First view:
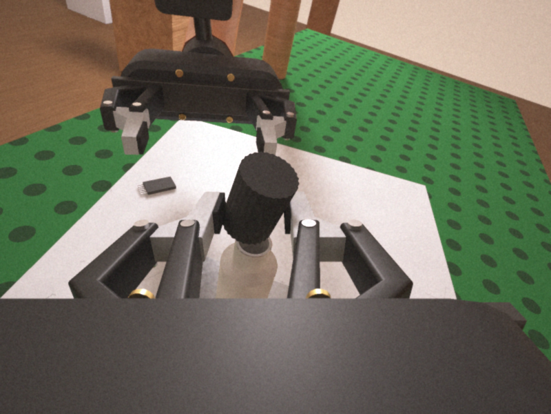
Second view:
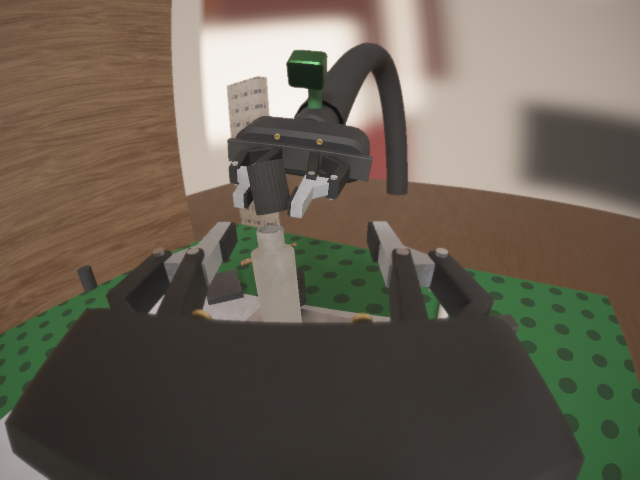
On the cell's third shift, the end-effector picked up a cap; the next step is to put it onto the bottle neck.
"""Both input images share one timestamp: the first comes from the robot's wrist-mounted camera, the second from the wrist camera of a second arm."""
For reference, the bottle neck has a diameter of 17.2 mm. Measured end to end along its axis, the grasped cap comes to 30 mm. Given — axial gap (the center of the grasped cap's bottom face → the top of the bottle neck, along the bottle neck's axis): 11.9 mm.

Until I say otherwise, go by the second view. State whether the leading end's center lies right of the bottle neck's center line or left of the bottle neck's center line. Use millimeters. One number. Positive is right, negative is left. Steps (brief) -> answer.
Leading end at (274, 210), bottle neck at (269, 228)
Gap along the axis ≈ 11.9 mm
Pushed straight on, it lands at (276, 229)
Its miss has a component of 6.7 px right
Scale that way ≈ 1.58 px/mm
Offset = 6.7 / 1.58 = 4.2 mm
Final answer: 4.2
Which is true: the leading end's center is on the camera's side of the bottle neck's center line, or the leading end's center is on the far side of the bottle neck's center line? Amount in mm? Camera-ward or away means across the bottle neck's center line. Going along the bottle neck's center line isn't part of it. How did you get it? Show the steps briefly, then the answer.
The second view: leading end at (274, 210), bottle neck at (269, 228)
The first view: leading end at (247, 221), bottle neck at (254, 241)
Let g be the gap along the axis, d the offset away from the second view's camera, and s the offset to the right in the second view
s ≈ 4.2 mm
In the second view it looks 10.7 mm out along the axis: 0.95 g + 0.32 d = 10.7
In the first view it looks 7.7 mm out along the axis: 0.65 g - 0.68 d - 0.33 s = 7.7
Solving: g = 11.9 mm, d = -2.0 mm
Final answer: camera's side, 2.0 mm
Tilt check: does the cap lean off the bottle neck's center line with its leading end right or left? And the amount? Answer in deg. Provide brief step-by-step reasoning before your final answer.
Leading end at (274, 210)
30 mm back along its center line: (264, 163)
If it were straight, that would be at (269, 162)
The difference has a component of 4.9 px left
At about 1.67 px/mm, that's 4.9 / 1.67 = 2.9 mm
Its top leans asin(2.9 / 30) = 6° that way, so its leading end points right
Final answer: right, 6°
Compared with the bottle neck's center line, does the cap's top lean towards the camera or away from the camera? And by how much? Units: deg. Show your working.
If it were straight, the cap would be seen about 75° from end-on
It's seen about 84° from end-on
Its top leans 84 - 75 = 9° away from the camera, so its leading end points towards the camera
Final answer: away, 9°
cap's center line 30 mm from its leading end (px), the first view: (269, 174)
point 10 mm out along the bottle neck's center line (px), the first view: (257, 227)
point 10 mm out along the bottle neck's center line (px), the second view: (267, 213)
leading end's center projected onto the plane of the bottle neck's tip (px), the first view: (244, 239)
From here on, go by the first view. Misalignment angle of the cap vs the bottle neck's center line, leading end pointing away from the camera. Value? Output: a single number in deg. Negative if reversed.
6
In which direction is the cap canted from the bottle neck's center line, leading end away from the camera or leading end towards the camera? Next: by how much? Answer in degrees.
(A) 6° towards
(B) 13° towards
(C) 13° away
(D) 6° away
D
